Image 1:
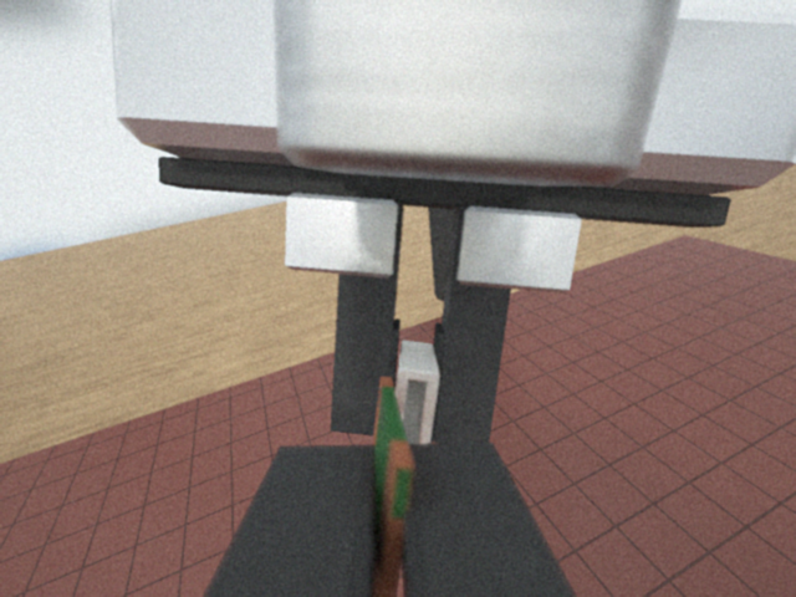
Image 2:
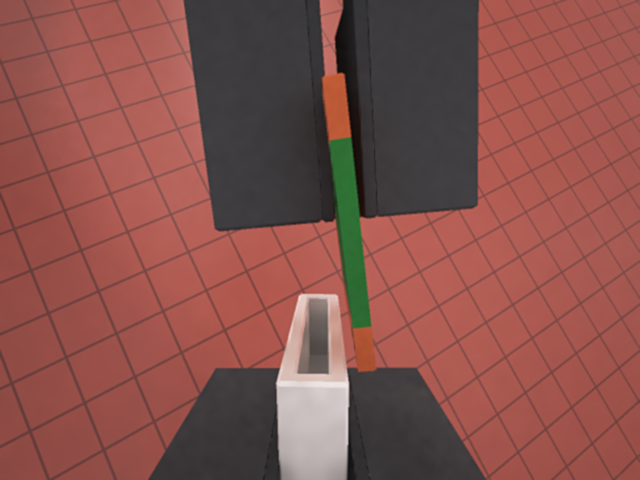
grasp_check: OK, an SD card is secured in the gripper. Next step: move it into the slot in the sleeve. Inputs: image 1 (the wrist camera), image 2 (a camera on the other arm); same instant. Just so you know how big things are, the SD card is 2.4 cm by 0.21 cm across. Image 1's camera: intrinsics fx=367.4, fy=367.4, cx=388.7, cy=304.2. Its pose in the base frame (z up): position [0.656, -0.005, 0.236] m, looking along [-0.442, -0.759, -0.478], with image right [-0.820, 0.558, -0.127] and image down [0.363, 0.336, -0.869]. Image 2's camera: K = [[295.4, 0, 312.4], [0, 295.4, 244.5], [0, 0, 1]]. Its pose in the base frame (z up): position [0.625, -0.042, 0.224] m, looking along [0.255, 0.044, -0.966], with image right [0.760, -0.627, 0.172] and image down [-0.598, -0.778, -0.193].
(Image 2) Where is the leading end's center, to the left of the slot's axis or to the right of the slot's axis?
right

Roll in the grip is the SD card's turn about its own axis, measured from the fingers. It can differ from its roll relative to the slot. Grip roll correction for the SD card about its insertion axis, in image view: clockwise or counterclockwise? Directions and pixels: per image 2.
counterclockwise

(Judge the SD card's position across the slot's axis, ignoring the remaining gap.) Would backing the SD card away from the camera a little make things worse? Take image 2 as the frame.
No

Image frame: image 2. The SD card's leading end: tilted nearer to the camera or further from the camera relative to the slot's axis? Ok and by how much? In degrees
further, 3°

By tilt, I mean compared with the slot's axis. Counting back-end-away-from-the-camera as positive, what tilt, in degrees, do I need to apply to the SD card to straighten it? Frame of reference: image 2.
3 degrees

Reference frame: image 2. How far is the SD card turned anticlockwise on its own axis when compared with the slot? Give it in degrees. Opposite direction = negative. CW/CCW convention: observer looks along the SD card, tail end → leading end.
0

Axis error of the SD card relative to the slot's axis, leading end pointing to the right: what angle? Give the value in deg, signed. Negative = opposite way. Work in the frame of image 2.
7

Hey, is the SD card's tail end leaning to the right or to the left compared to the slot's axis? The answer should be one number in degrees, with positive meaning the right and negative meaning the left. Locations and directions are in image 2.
-7
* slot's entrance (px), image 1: [409, 441]
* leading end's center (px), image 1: [379, 434]
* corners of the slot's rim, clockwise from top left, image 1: [408, 380], [427, 382], [411, 500], [392, 497]
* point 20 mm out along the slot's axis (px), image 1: [409, 510]
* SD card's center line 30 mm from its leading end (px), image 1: [390, 550]
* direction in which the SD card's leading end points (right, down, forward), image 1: [-0.07, -0.12, 0.99]
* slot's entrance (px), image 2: [316, 324]
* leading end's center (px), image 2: [356, 323]
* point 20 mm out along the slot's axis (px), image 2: [315, 199]
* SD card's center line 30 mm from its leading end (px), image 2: [332, 121]
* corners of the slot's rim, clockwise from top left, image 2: [308, 297], [327, 297], [329, 372], [296, 371]
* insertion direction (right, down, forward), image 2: [0.01, 0.99, 0.17]
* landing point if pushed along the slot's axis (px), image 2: [356, 328]
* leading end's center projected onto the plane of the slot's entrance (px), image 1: [379, 432]

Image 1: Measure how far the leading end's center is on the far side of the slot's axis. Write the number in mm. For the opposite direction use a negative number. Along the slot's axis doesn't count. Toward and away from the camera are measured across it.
-1.3

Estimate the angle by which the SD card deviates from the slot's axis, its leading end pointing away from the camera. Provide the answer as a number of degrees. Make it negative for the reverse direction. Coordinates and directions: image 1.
2

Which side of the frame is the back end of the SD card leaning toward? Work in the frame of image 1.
Right
